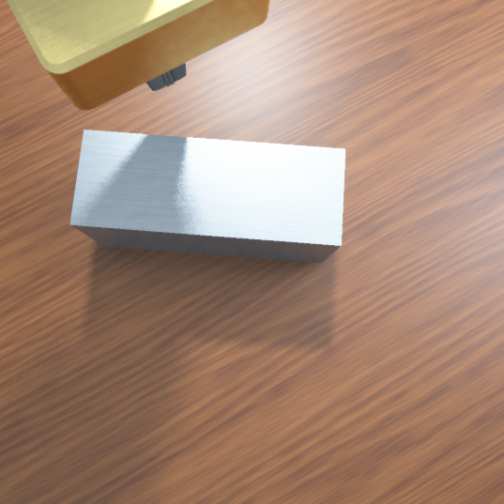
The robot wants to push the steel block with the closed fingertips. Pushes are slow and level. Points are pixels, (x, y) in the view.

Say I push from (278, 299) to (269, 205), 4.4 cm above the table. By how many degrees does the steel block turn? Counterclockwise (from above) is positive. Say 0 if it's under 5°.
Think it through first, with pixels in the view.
In the view, it goes mostly up.
The center of mass is at (213, 202). Projected to the push's height, it's at (212, 196).
The push's line passes right of the center of mass.
Pushing up, right of the center of mass, turns it counterclockwise.
Answer: 26
